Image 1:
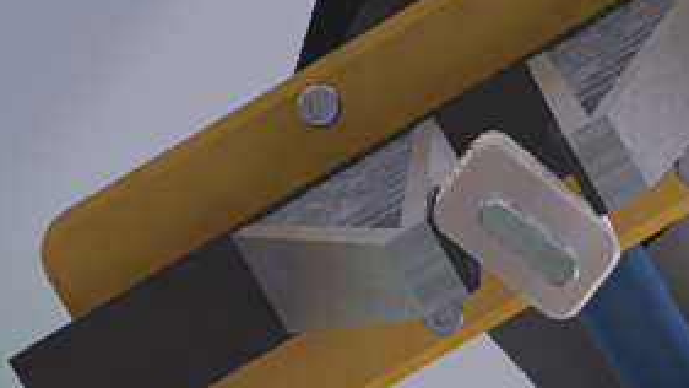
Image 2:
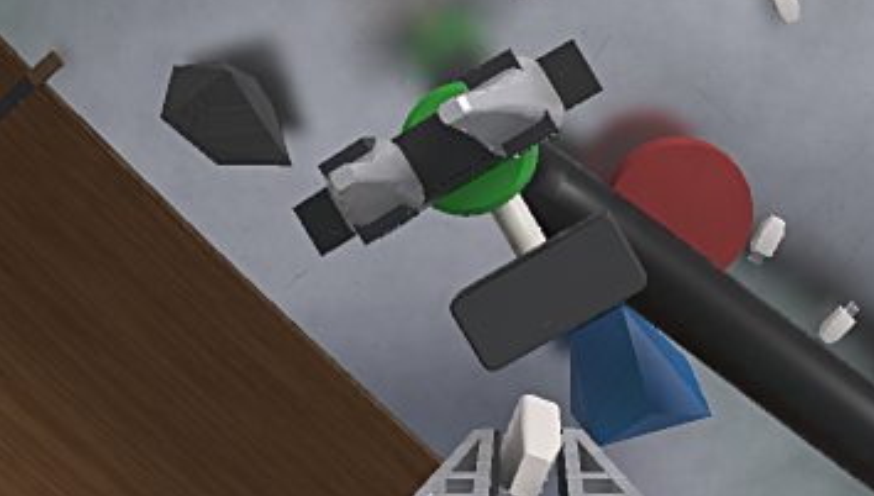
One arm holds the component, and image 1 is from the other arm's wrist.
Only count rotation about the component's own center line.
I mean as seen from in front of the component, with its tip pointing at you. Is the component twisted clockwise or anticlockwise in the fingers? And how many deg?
Anticlockwise, 21°
